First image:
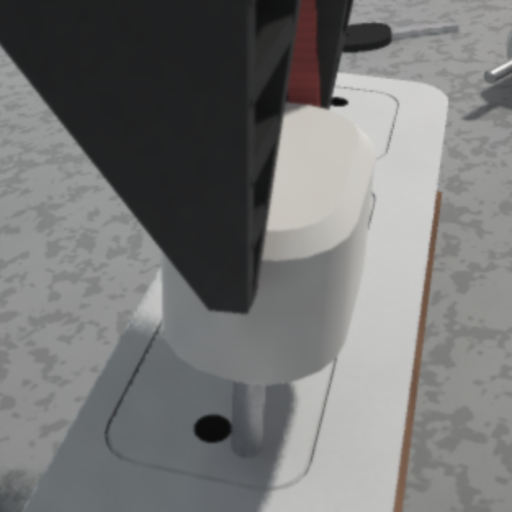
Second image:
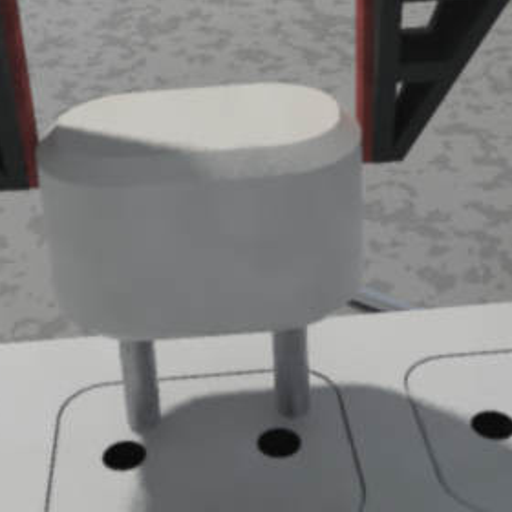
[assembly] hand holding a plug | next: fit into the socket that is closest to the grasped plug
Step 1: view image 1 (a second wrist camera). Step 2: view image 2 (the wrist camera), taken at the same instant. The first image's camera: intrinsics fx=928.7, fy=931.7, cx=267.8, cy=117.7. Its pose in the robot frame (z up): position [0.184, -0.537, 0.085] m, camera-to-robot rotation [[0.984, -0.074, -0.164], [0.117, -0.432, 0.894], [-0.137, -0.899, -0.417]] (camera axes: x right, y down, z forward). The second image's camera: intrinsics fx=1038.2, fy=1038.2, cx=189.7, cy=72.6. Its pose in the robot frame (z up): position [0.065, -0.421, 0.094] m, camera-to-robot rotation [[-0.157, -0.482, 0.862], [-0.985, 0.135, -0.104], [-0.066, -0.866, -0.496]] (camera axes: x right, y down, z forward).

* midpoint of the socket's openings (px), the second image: [201, 449]
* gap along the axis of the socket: 0.2 mm
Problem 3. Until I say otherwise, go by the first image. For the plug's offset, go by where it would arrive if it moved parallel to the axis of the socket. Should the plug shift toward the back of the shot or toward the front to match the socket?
Toward the back
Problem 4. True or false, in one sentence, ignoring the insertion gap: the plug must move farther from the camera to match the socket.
True, it must move farther from the camera.
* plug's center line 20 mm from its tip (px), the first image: [268, 291]
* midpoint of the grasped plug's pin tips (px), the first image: [263, 400]
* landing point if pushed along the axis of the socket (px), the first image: [263, 401]
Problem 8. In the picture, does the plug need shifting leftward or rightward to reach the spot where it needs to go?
It needs shifting leftward.
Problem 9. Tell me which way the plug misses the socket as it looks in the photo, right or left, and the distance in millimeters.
Right, 5.0 millimeters
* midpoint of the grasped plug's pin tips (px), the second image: [218, 415]
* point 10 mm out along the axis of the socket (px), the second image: [195, 380]
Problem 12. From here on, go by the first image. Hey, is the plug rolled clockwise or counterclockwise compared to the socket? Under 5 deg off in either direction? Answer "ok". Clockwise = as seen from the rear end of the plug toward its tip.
ok
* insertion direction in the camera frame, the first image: [-0.03, 0.89, 0.46]
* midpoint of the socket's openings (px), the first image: [230, 382]
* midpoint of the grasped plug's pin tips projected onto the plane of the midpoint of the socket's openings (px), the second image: [218, 417]
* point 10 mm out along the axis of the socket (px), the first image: [230, 330]
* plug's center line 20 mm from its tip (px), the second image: [208, 278]
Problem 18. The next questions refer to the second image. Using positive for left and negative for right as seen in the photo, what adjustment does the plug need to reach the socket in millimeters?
+2.5 mm
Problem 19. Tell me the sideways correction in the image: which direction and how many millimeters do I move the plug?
Left, 2.5 mm
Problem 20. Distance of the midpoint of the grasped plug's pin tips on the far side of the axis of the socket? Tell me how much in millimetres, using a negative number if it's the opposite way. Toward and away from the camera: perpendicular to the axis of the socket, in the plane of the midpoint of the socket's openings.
5.7
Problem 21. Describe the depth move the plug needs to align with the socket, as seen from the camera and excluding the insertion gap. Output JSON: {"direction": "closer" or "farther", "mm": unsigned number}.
{"direction": "closer", "mm": 5.7}
